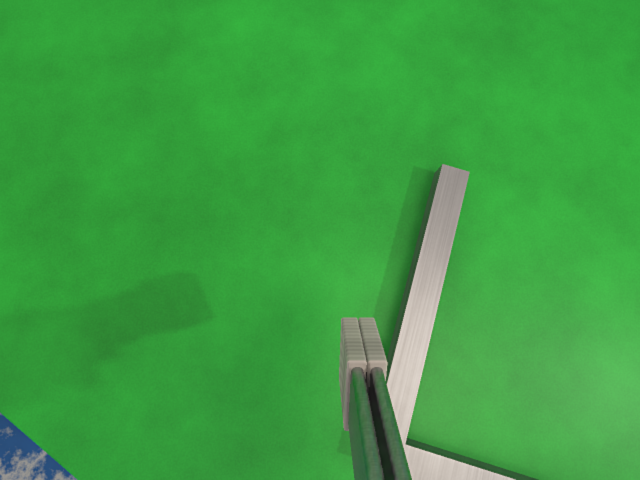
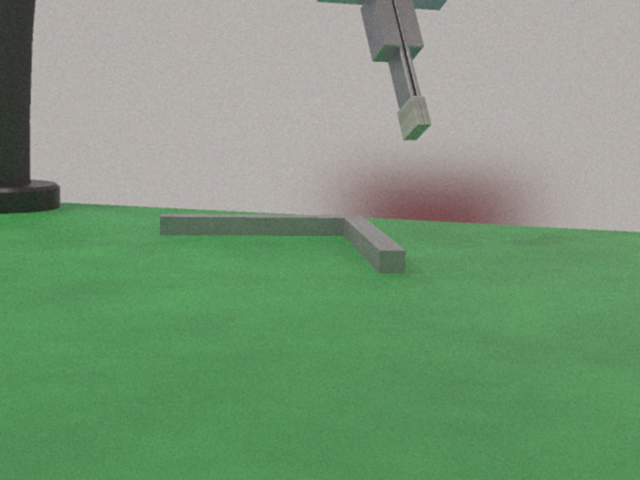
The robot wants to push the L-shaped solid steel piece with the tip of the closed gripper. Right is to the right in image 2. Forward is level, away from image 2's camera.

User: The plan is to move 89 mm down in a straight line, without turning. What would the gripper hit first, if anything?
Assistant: The table
